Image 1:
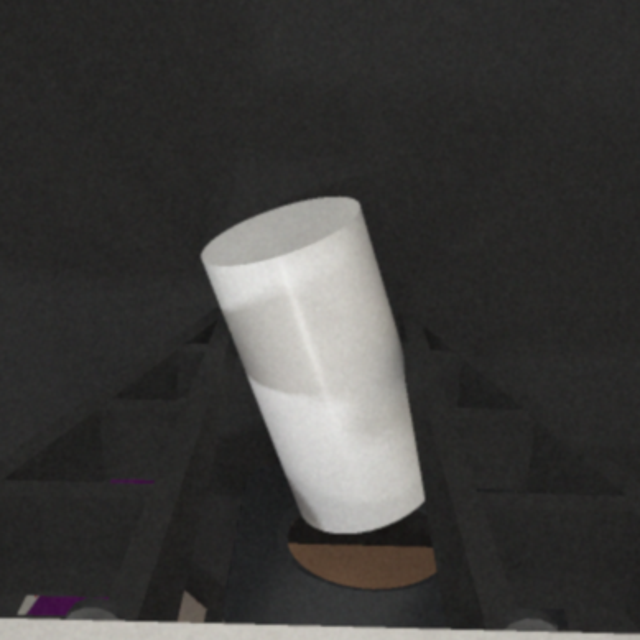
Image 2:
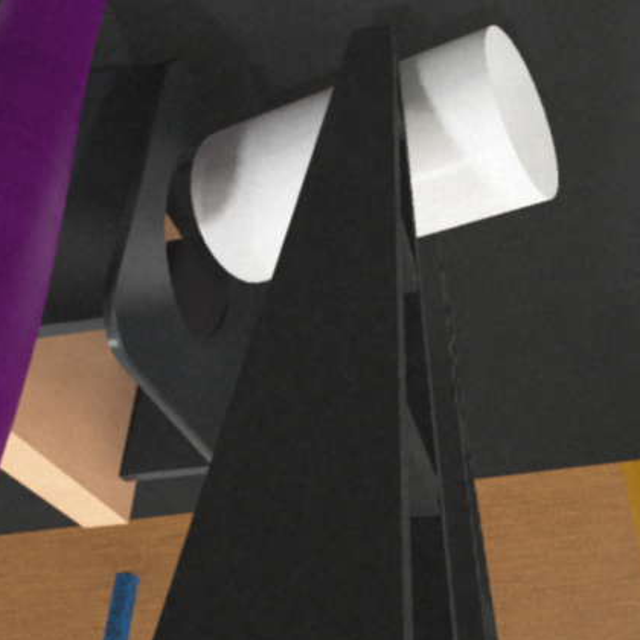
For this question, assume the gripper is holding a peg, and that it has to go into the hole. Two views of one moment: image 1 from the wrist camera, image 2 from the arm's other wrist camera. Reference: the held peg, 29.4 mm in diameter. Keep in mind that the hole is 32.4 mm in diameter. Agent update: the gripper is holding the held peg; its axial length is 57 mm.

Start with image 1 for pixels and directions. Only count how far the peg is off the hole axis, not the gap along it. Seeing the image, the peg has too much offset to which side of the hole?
The left

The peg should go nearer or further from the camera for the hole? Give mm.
Nearer, 8.0 mm.

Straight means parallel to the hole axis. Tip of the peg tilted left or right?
Right

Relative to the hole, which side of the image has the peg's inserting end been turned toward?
Right

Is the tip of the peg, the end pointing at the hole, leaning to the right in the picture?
Yes

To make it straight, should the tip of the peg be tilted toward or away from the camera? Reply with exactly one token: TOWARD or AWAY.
TOWARD
